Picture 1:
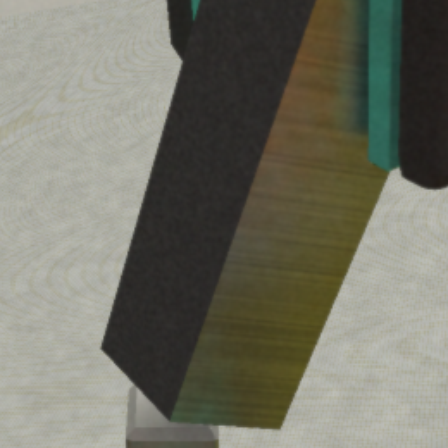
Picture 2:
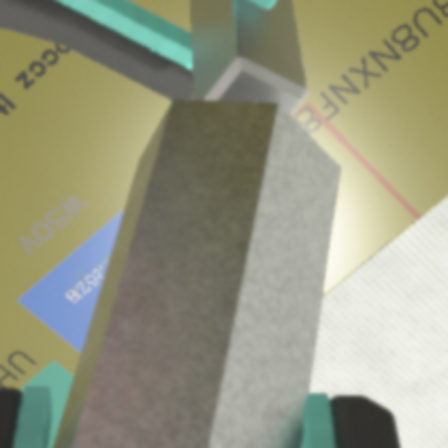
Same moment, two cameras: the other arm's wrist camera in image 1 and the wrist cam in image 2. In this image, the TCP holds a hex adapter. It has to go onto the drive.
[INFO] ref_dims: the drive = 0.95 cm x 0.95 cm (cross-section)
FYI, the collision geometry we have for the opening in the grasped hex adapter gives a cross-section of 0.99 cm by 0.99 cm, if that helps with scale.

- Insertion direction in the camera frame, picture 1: [0.00, 0.91, 0.41]
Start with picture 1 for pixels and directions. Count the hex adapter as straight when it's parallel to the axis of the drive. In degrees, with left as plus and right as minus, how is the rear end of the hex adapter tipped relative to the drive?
-14.9°
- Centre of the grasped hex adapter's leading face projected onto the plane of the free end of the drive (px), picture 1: (204, 403)
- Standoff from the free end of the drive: 5.4 mm
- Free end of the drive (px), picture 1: (172, 404)
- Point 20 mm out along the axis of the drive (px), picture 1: (172, 233)
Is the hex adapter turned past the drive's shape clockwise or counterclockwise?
counterclockwise
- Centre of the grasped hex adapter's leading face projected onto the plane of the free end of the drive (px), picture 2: (235, 129)
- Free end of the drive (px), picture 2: (251, 108)
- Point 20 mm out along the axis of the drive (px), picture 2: (265, 236)
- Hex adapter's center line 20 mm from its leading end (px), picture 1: (263, 196)
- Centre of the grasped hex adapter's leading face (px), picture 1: (205, 360)
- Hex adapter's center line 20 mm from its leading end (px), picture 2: (203, 318)
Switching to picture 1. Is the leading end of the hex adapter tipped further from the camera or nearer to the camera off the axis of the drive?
Further
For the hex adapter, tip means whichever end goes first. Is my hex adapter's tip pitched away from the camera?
Yes.
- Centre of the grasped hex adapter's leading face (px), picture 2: (238, 161)
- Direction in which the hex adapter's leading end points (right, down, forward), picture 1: [-0.25, 0.84, 0.49]
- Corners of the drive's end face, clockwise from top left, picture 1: (135, 383), (208, 383), (211, 428), (133, 428)
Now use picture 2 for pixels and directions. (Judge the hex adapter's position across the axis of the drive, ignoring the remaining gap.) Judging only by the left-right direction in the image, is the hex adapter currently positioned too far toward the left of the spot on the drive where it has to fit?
Yes
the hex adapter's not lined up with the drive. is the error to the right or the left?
to the left
